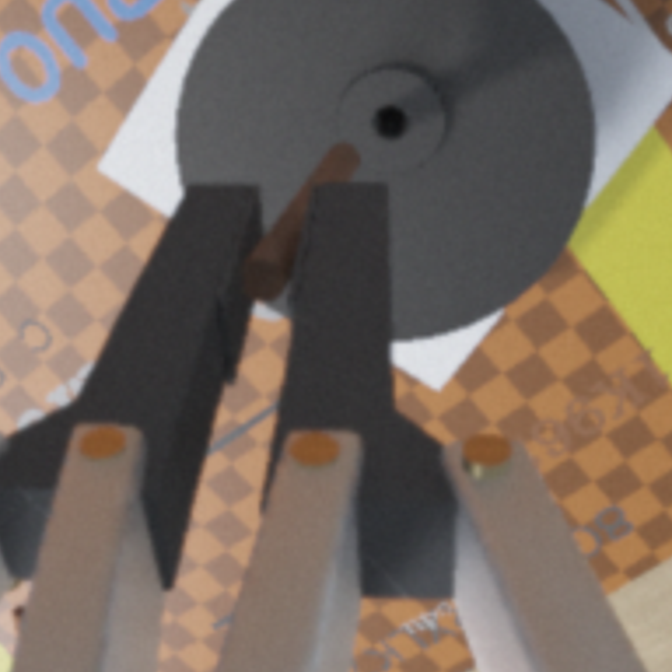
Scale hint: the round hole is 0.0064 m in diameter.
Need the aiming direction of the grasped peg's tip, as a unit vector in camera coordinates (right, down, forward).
[0.11, -0.32, 0.94]
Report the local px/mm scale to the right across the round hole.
5.3
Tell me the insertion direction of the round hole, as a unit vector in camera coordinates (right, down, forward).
[0.01, -0.32, 0.95]
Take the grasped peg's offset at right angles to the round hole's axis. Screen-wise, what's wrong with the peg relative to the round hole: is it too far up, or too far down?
It's too far down on the screen.
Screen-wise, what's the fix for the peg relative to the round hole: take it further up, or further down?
Take it further up on the screen.
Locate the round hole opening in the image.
(391, 122)
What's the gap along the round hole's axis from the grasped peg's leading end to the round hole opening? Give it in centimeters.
Can't tell exactly when looking along the axis: probably 0.20 to 2.30 cm. A look from the side would settle it.
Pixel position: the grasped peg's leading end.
(343, 158)
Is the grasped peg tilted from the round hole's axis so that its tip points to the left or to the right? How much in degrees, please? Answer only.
6° right
